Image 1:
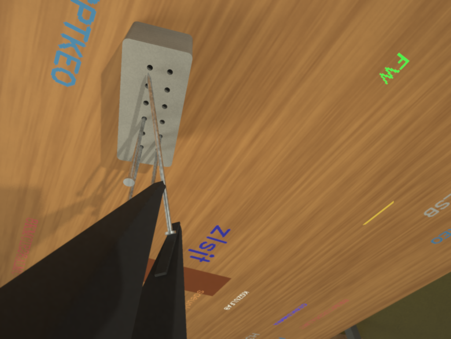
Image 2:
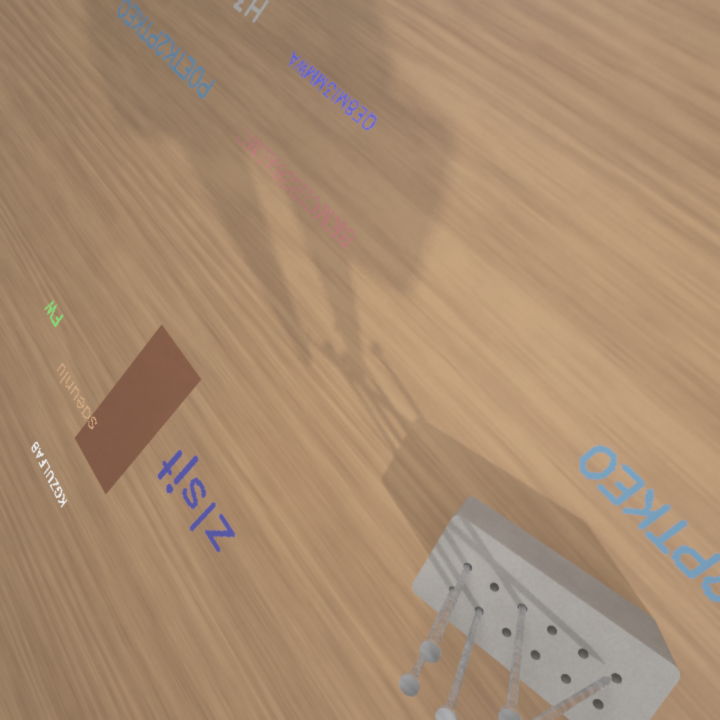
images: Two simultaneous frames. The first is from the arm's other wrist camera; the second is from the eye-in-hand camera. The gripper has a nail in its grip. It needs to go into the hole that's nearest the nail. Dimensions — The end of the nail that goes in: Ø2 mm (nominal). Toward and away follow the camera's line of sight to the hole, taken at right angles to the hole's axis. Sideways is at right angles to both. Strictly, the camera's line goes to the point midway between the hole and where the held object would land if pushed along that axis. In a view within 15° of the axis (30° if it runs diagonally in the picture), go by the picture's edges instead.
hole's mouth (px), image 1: (149, 67)
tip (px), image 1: (148, 72)
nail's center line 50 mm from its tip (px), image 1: (162, 174)
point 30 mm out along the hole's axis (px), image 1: (141, 97)
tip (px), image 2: (611, 677)
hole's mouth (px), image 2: (616, 678)
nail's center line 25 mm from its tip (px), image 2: (557, 710)
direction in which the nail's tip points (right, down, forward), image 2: [0.84, 0.07, 0.54]
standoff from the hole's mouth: 2.1 mm
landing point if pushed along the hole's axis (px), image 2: (610, 672)
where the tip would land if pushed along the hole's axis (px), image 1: (148, 71)

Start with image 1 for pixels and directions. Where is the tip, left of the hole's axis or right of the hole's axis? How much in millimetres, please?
left, 0.1 mm

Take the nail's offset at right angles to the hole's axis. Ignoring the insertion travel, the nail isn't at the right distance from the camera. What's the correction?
Bring it closer to the camera.

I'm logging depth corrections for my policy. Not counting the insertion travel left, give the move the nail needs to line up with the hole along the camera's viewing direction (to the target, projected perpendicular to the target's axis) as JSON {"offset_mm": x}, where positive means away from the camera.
{"offset_mm": -1.8}

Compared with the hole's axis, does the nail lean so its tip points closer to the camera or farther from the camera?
closer

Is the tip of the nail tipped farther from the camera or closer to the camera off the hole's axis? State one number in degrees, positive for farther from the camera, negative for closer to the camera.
-29
